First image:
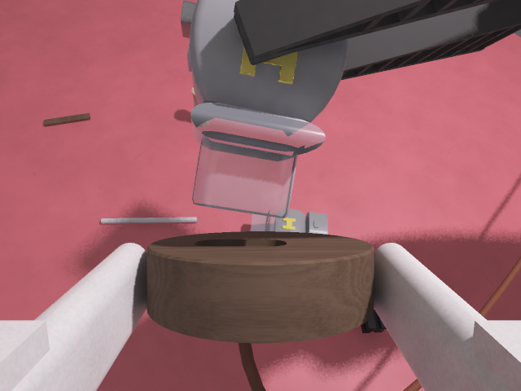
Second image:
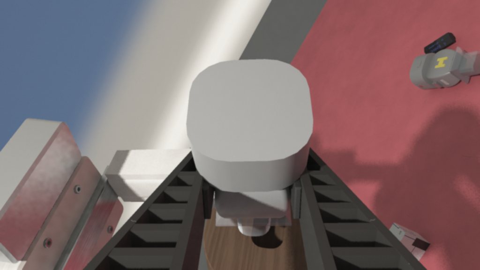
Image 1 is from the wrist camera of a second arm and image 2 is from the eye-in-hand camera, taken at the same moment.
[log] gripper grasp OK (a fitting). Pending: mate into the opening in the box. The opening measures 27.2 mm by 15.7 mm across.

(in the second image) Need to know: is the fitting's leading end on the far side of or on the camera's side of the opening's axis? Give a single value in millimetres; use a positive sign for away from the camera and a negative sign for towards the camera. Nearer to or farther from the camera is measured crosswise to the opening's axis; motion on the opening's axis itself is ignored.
0.8
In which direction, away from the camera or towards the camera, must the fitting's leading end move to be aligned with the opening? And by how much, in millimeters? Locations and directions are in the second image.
0.8 mm towards
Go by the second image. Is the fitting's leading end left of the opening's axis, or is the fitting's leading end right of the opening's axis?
left
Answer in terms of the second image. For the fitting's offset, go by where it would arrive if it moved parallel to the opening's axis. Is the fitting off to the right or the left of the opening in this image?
The left
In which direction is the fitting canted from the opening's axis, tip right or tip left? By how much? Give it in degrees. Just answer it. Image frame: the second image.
1 deg right
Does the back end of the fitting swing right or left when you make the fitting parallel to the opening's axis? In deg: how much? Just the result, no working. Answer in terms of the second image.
1 deg right
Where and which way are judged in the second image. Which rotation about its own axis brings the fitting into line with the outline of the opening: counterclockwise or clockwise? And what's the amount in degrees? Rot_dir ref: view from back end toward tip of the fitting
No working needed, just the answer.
9 deg clockwise
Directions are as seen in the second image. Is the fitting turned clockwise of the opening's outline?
No.
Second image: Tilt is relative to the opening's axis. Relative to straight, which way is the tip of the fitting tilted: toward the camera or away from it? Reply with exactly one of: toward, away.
away
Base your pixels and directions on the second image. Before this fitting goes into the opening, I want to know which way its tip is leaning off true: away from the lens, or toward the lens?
Away from the lens
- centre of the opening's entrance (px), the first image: [240, 242]
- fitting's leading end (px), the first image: [239, 210]
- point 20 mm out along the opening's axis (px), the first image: [240, 175]
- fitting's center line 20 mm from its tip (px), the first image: [250, 139]
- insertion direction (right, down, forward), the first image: [0.00, 1.00, 0.00]
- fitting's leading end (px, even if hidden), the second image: [253, 210]
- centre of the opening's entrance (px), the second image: [269, 223]
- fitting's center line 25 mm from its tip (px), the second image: [252, 185]
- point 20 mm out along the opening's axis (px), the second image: [270, 200]
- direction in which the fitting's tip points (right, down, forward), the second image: [0.05, 0.57, 0.82]
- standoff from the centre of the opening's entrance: 10.0 mm
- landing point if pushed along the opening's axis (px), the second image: [253, 221]
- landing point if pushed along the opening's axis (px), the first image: [239, 246]
